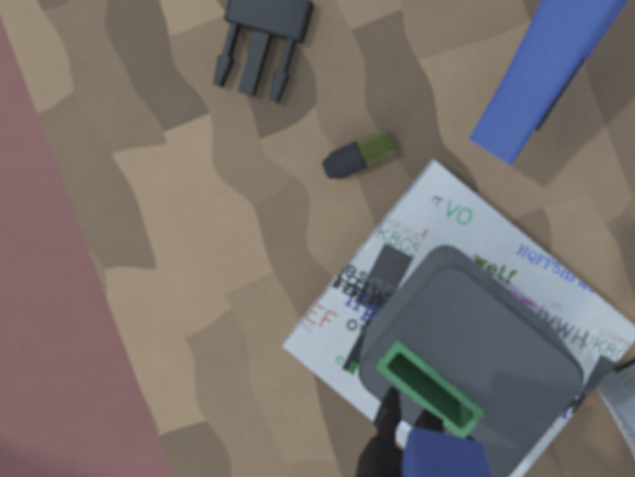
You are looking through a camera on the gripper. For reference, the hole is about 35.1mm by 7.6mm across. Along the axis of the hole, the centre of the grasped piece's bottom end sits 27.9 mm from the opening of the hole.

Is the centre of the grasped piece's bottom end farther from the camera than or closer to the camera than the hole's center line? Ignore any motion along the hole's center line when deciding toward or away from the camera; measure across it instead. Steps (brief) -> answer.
Leading end at (428, 421), hole at (430, 390)
Gap along the axis ≈ 27.9 mm
Pushed straight in, it lands at (425, 378)
Its miss has a component of 12.7 px closer to the camera
Scale that way ≈ 2.85 px/mm
Offset = 12.7 / 2.85 = 4.5 mm
Answer: closer
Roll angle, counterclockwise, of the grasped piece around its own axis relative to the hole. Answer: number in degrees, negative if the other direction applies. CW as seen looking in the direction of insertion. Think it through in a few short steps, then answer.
Across its leading end, its midline runs from (385, 393) to (471, 448)
Matched to the hole, that would run from (389, 388) to (467, 454)
So it's rolled about 7° counterclockwise
Answer: 7
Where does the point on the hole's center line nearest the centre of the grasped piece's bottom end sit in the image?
(433, 435)
